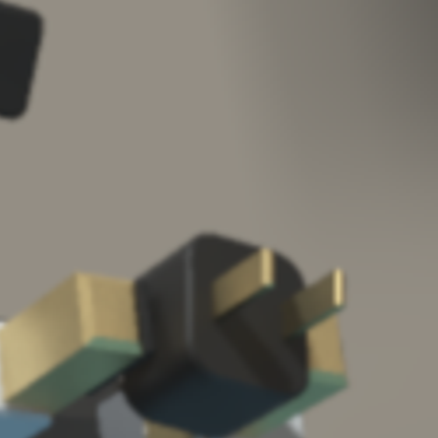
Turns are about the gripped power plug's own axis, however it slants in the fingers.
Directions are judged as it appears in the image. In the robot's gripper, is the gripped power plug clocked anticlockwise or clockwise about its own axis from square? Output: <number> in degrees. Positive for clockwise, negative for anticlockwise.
7
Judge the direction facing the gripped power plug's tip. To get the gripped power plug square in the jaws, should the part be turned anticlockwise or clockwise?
anticlockwise
